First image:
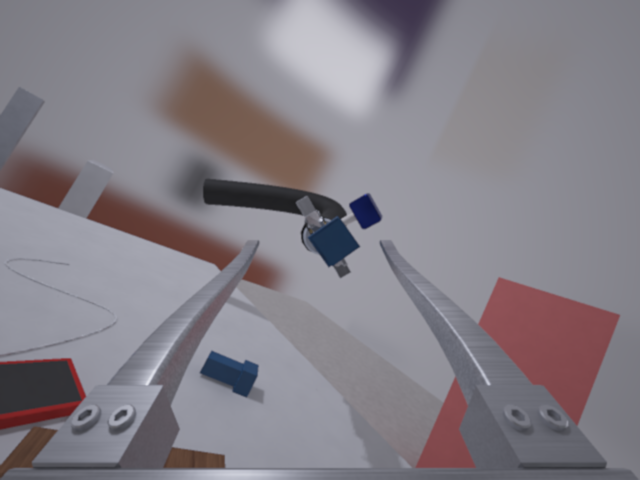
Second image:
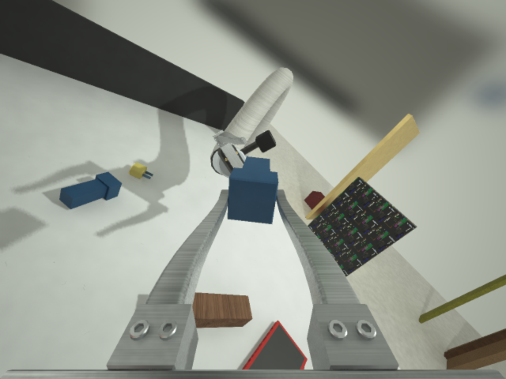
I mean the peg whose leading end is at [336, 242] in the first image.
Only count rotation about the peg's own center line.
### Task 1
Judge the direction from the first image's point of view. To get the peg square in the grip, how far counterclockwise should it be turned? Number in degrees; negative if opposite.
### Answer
-5
